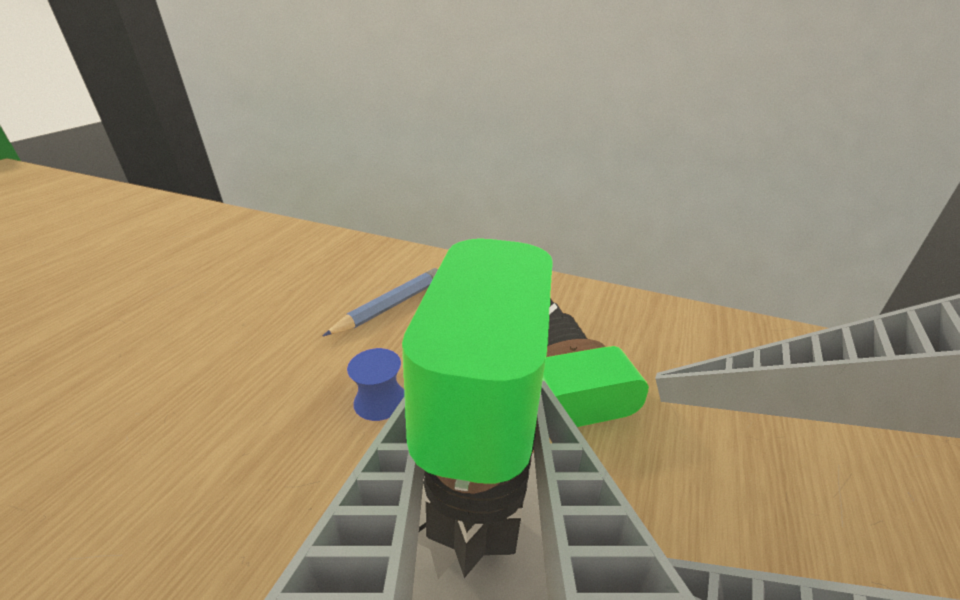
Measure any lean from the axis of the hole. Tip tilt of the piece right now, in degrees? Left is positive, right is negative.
+3.0°
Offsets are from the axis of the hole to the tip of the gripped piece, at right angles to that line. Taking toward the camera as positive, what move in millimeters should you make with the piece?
-2.8 mm
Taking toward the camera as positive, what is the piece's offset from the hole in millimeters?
2.8 mm
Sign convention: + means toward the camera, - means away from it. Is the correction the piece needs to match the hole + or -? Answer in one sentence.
The correction is -.
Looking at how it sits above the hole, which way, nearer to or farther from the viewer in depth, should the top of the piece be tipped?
Toward the viewer
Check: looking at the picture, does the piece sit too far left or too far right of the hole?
Too far right
